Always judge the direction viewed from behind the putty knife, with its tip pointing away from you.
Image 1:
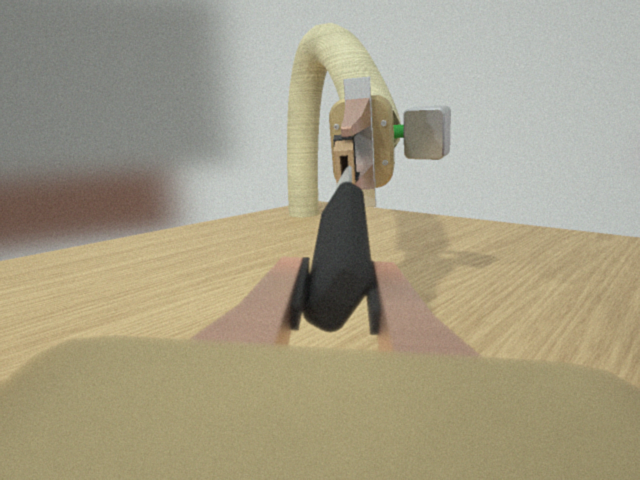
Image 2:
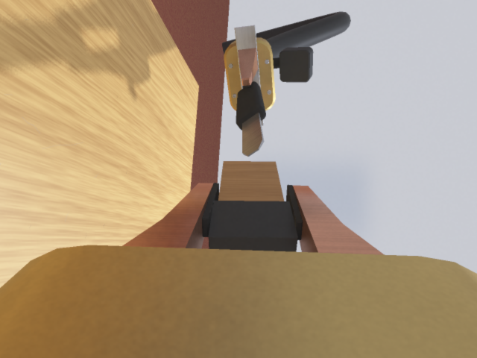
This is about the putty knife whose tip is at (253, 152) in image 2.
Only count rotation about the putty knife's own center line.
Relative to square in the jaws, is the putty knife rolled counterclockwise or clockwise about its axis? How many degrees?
Clockwise, 29°

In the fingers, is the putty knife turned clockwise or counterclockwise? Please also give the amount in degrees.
Clockwise, 29°
